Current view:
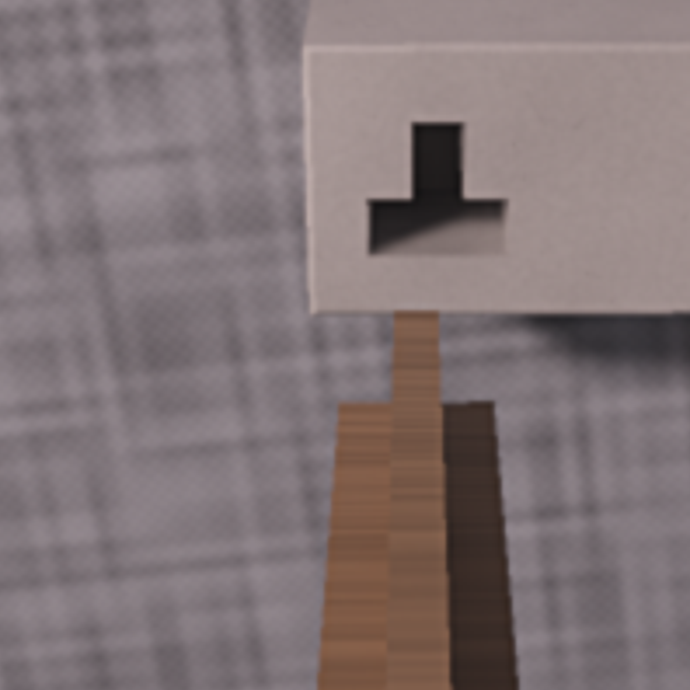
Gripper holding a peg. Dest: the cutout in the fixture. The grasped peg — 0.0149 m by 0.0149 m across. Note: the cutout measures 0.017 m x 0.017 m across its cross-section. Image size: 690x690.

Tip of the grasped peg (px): [416, 382]
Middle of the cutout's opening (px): [438, 190]
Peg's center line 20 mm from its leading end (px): [417, 486]
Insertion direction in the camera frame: [0.00, -0.37, 0.93]
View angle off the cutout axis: 21°
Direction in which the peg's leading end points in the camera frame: [0.00, -0.37, 0.93]
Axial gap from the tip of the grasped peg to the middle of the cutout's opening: 49.3 mm
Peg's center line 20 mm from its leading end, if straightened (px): [416, 486]
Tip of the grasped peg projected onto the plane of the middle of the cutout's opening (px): [415, 196]
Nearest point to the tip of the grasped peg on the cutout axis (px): [444, 374]
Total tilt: 0°
